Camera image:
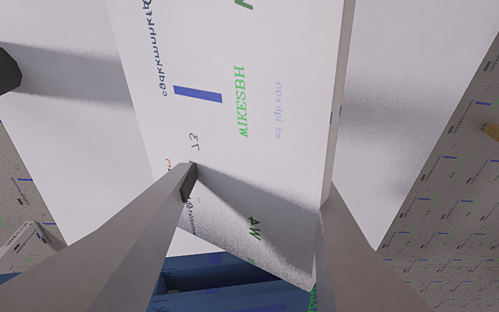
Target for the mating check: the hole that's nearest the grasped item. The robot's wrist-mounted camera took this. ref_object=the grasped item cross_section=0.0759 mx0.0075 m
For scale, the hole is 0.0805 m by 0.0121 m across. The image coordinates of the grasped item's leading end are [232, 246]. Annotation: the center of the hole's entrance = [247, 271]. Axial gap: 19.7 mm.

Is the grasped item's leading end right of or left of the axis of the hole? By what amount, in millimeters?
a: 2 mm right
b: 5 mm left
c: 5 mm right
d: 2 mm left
b
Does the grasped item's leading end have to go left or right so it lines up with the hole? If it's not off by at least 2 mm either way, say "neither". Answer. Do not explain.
right
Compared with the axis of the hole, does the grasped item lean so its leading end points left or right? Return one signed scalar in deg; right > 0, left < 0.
1
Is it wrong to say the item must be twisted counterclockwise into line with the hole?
No
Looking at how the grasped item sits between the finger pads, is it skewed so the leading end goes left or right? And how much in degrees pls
2° right
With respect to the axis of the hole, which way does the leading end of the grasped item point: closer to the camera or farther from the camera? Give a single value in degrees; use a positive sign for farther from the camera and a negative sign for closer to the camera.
-4
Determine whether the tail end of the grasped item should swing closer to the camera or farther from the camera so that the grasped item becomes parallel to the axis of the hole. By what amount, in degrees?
4° closer
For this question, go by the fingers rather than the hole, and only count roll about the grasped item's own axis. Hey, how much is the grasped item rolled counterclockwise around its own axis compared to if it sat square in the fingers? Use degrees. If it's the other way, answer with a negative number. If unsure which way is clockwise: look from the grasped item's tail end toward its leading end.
-28
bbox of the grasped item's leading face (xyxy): [165, 212, 318, 292]
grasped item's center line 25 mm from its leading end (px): [227, 198]
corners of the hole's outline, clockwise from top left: [160, 271], [324, 252], [331, 272], [154, 294]
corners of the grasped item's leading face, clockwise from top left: [165, 220], [178, 212], [318, 277], [309, 292]
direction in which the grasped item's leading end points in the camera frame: [-0.02, 0.85, 0.52]
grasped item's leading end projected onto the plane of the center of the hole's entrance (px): [235, 274]
